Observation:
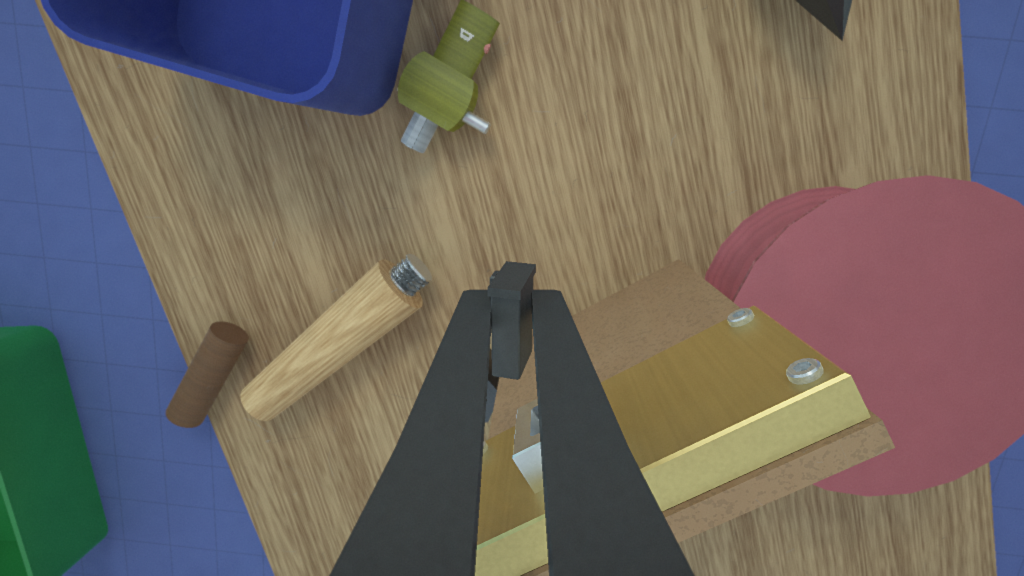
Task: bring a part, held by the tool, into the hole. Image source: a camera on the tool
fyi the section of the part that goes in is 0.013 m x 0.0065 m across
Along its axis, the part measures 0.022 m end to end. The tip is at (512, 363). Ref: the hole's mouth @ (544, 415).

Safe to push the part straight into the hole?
No. Tilt the part's rear end 26° left and 20° away from the camera, pivoting on its tip. Turn it 15° counterclockwise, as seen from its rear end. Move the part 4.8 mm toward the camera. Then push it straight in.
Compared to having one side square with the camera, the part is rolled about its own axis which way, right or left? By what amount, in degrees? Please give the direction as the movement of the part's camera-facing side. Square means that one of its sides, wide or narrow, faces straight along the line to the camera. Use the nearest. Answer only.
15° left
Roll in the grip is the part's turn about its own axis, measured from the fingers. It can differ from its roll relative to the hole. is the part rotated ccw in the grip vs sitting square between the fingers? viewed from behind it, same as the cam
no
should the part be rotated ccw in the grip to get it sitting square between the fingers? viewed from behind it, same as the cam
yes
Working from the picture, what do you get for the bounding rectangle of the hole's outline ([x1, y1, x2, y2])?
[530, 395, 559, 437]
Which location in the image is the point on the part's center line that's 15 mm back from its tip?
(512, 305)
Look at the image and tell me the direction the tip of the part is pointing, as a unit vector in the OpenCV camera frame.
[0.00, 0.90, 0.43]
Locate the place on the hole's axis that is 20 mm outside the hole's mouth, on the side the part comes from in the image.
(499, 342)
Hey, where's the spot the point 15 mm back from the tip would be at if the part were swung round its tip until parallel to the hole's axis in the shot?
(479, 309)
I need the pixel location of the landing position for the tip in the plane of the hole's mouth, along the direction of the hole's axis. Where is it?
(540, 408)
